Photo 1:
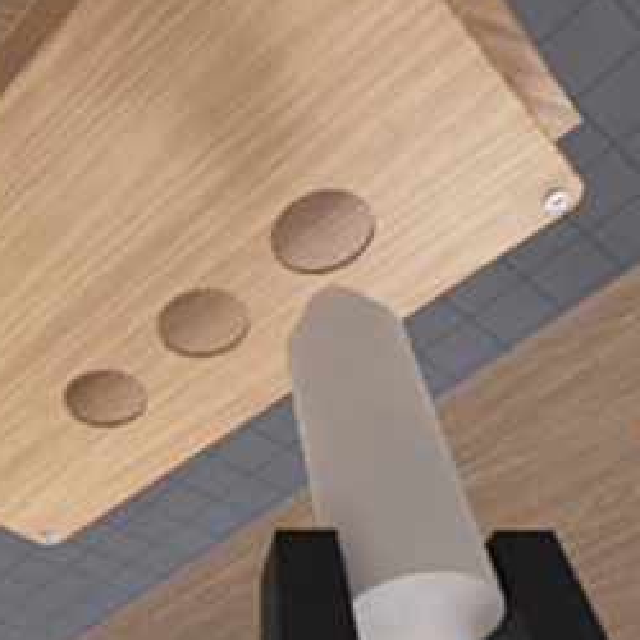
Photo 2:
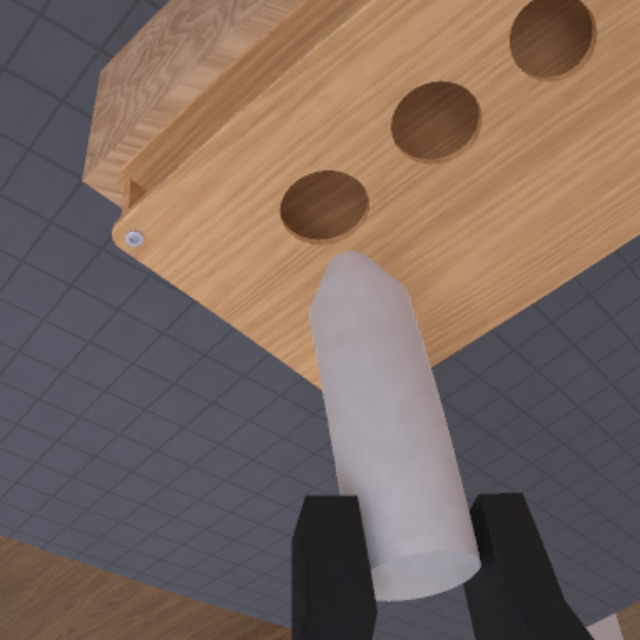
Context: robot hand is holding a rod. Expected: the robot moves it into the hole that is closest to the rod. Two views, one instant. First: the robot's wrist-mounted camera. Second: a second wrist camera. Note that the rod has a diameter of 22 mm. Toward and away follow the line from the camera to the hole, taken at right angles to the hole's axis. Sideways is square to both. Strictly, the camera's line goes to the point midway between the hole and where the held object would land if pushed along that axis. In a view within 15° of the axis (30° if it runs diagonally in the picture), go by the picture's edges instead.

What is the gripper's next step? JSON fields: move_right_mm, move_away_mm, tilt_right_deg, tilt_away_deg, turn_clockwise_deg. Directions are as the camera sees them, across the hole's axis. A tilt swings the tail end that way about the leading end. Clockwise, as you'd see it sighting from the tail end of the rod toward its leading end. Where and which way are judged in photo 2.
{"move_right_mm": -1.5, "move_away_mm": -0.7, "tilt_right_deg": 1, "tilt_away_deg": -6, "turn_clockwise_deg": 0}
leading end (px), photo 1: (332, 305)
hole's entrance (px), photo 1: (322, 234)
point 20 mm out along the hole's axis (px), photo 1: (338, 296)
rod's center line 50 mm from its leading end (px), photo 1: (385, 494)
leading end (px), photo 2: (348, 266)
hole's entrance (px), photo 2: (325, 208)
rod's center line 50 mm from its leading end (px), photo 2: (394, 460)
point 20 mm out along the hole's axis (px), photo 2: (339, 258)
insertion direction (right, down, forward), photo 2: [-0.02, -0.78, 0.62]
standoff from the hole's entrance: 23 mm
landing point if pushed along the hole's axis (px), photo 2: (331, 209)
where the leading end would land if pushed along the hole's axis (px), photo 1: (314, 234)
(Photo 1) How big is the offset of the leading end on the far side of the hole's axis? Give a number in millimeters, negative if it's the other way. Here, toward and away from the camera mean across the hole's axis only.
-1
